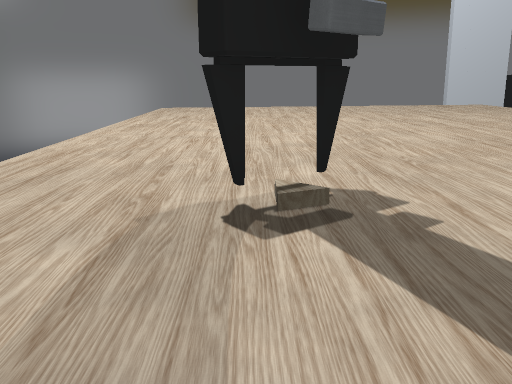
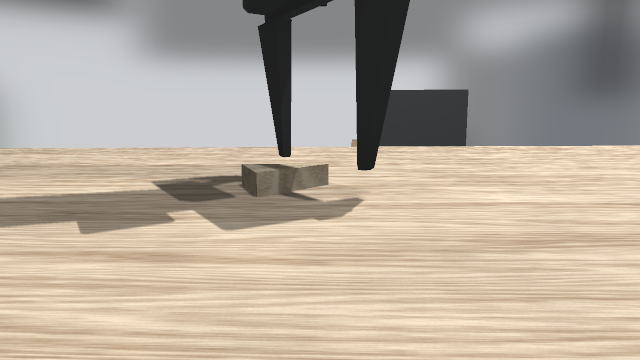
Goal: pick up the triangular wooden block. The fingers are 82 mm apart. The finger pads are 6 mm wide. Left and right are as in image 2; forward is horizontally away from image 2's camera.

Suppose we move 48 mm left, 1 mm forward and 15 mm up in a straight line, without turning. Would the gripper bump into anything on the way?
No.
